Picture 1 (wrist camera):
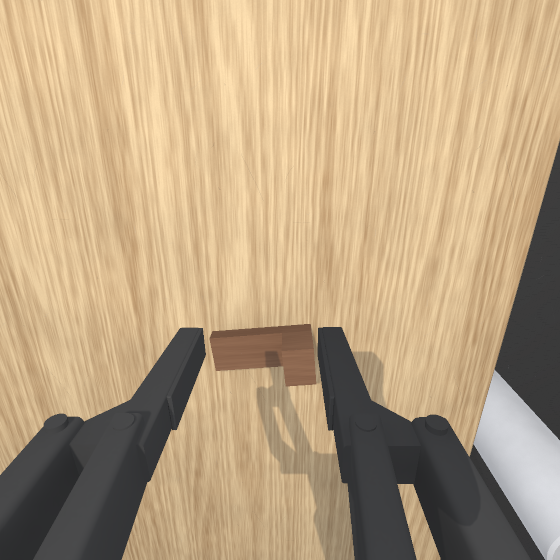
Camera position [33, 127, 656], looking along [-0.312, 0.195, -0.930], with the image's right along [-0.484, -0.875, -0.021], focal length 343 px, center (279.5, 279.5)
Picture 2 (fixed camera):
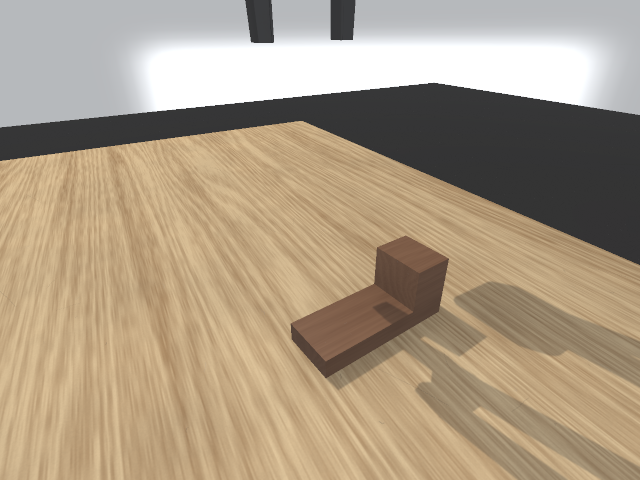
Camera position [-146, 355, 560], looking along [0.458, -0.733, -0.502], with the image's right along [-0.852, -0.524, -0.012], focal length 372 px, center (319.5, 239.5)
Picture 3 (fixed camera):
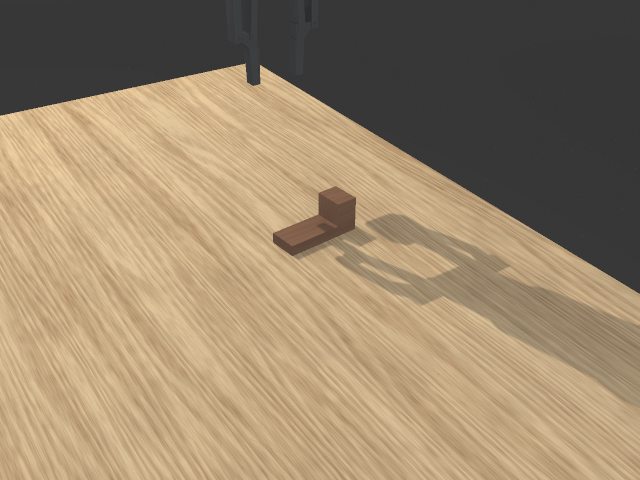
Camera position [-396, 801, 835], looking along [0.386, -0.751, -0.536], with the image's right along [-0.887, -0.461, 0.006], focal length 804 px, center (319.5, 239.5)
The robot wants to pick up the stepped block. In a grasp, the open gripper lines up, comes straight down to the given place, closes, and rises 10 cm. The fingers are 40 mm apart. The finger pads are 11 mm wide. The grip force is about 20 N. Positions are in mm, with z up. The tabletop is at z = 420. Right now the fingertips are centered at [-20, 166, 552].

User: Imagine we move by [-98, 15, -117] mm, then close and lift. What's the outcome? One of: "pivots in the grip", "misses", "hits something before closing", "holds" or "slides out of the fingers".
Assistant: hits something before closing

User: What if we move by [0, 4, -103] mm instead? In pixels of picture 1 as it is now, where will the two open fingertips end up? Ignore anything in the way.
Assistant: [236, 257] and [299, 256]

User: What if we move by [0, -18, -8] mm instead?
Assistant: [250, 309] and [360, 308]

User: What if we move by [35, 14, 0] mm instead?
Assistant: [109, 278] and [229, 277]

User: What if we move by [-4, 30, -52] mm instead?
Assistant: [183, 317] and [261, 316]

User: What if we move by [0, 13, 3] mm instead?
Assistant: [172, 361] and [285, 360]

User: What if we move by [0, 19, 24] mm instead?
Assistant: [133, 409] and [266, 410]

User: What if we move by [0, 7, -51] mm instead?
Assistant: [216, 292] and [296, 291]

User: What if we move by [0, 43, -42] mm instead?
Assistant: [151, 331] and [232, 331]
